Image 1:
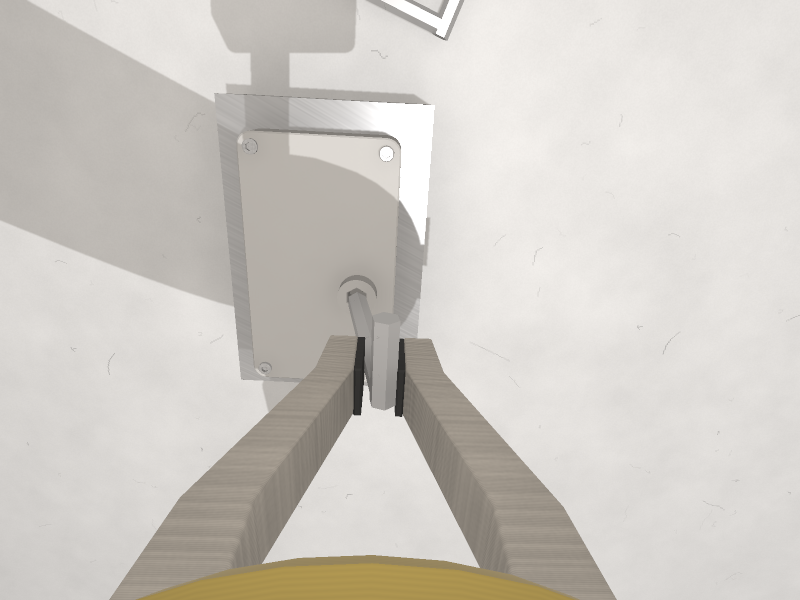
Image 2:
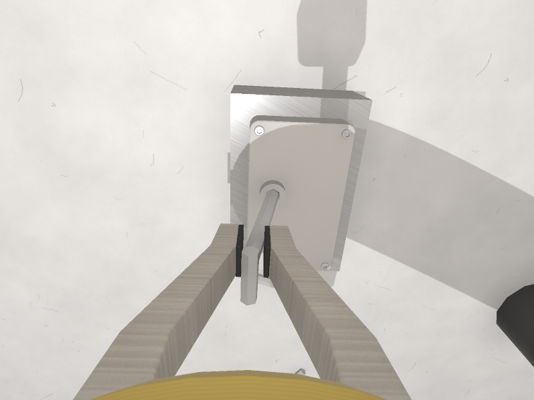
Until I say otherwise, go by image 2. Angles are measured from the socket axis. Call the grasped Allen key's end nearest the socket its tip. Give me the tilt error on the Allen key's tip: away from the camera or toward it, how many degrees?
Away from the camera, 2°

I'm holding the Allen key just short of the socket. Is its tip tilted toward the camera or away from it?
Away from the camera.

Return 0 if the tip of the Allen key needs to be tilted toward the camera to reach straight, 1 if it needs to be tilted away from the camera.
0

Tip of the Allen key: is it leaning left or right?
Right.

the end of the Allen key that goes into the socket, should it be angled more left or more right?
left

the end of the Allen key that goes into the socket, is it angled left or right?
right

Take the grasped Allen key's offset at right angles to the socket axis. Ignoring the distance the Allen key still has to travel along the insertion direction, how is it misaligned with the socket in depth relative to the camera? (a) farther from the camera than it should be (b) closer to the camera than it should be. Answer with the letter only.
b

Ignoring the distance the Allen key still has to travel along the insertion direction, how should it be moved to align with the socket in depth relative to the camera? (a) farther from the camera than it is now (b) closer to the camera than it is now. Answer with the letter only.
a

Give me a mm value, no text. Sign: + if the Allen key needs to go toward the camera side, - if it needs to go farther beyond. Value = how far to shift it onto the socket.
-0.7
